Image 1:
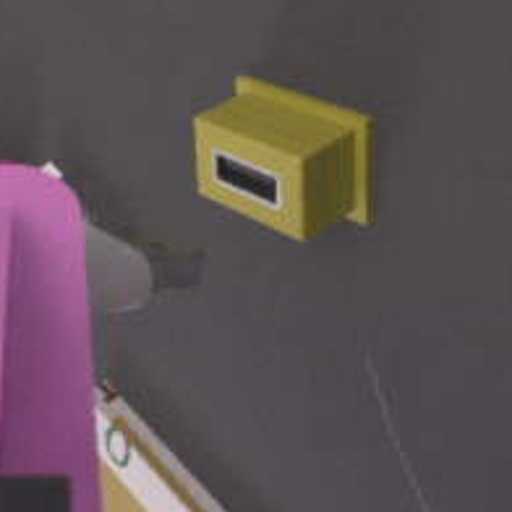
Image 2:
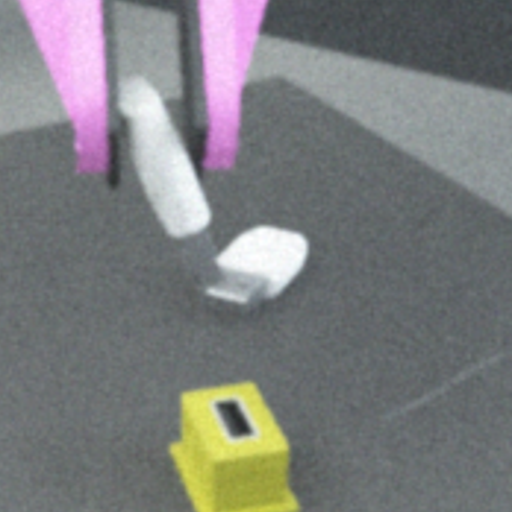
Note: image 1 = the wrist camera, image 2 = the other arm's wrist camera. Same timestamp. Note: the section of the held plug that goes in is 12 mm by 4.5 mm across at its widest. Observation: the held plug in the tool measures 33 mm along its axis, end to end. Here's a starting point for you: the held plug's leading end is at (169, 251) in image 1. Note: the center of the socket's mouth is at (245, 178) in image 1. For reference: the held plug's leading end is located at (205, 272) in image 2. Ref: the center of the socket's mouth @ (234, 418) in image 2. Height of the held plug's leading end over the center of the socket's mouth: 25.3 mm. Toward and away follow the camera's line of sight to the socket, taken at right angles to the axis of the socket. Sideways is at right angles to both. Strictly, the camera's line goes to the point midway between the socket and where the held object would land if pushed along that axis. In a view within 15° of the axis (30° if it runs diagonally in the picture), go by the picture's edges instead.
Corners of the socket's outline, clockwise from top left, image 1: (215, 152), (276, 178), (277, 206), (216, 178)
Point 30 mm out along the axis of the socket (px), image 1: (101, 260)
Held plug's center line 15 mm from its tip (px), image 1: (87, 263)
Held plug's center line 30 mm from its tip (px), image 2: (140, 112)
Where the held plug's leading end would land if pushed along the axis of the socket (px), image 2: (204, 395)
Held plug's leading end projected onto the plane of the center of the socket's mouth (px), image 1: (290, 179)

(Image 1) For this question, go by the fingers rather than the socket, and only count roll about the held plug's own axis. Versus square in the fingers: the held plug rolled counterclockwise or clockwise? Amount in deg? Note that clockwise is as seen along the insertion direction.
Counterclockwise, 11°

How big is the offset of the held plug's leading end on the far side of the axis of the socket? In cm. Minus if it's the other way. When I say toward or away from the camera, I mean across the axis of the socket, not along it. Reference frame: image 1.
-0.9

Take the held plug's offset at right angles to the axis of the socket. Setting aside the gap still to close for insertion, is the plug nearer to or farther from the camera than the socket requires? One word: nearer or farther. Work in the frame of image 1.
nearer

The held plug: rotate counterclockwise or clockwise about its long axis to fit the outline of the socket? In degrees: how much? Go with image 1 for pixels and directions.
Clockwise, 1°

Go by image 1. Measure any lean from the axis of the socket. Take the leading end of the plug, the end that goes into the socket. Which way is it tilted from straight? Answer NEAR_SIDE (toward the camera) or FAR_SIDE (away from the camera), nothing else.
FAR_SIDE

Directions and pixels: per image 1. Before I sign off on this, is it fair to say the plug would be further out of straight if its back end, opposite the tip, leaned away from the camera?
No

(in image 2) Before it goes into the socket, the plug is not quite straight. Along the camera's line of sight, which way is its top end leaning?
Toward the camera

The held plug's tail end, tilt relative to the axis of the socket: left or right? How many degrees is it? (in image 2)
Left, 20°

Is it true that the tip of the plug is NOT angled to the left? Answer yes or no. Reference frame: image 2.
yes
